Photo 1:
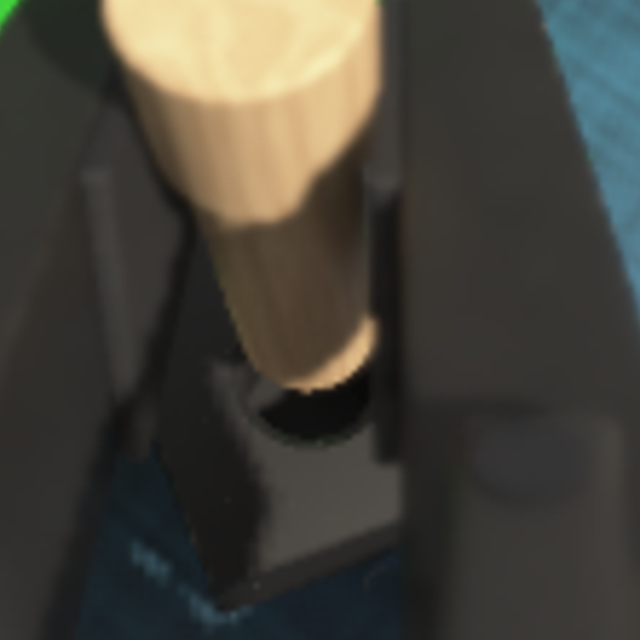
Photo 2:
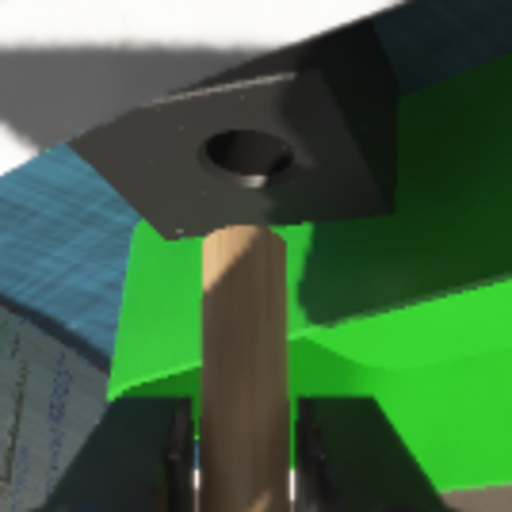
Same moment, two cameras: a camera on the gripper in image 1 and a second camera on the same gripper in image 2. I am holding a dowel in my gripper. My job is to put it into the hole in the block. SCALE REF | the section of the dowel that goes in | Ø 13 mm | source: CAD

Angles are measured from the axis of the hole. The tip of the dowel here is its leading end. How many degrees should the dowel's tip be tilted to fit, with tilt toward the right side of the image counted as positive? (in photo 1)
-5°
